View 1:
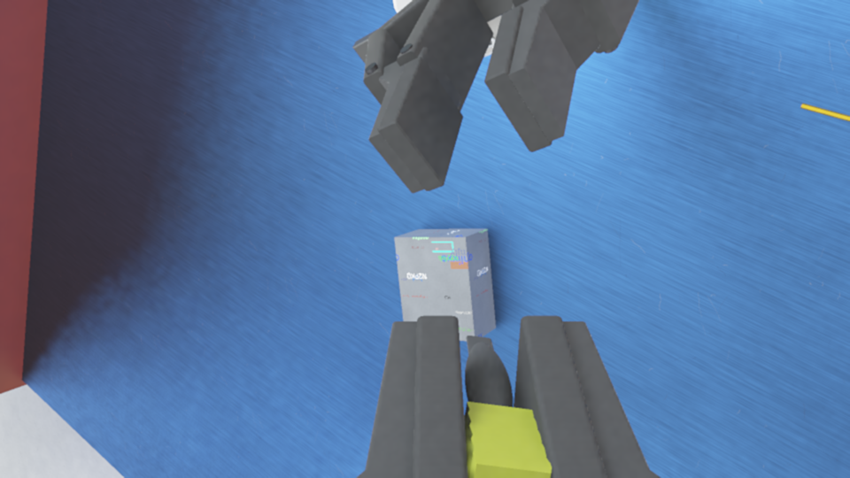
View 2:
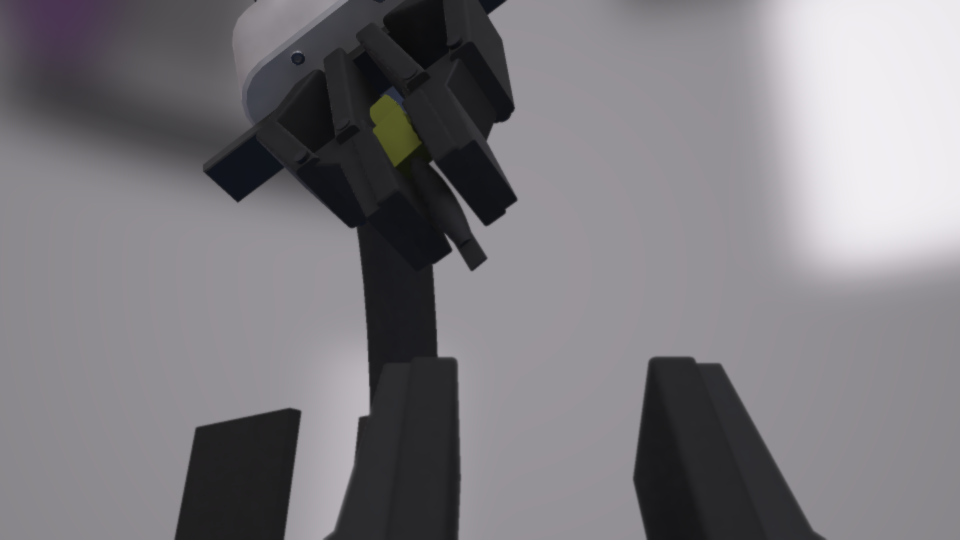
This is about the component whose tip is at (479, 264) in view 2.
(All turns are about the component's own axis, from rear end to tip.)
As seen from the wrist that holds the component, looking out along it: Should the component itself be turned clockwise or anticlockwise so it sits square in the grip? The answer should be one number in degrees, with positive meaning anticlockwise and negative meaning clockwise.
7.9
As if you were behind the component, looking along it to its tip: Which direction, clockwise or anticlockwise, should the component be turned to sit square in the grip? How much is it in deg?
7.9° anticlockwise
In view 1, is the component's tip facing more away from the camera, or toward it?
away
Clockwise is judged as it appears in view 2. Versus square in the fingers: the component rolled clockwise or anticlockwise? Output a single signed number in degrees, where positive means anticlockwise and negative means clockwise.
7.9
